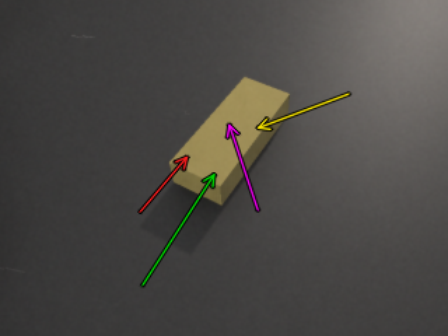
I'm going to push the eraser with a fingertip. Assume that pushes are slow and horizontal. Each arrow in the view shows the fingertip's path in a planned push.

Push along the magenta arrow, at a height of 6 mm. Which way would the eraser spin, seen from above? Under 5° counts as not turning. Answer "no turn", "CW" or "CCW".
CW
